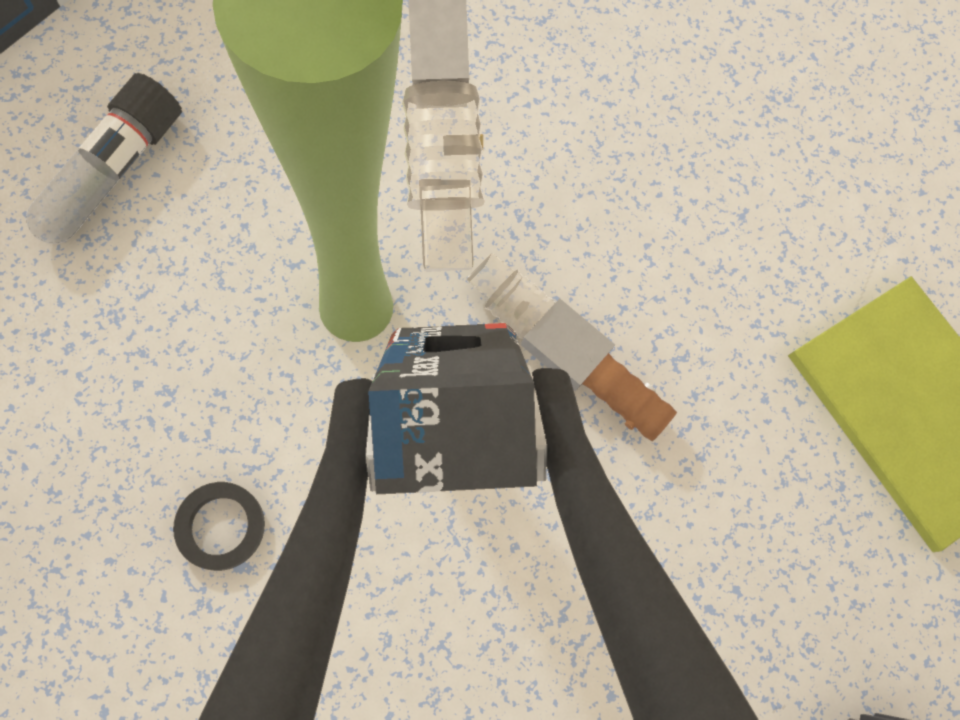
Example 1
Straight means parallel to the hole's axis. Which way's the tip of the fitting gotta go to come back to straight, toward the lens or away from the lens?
Away

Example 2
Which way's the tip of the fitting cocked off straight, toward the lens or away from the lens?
Toward

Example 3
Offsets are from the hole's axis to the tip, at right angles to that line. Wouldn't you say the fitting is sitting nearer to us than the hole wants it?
Yes
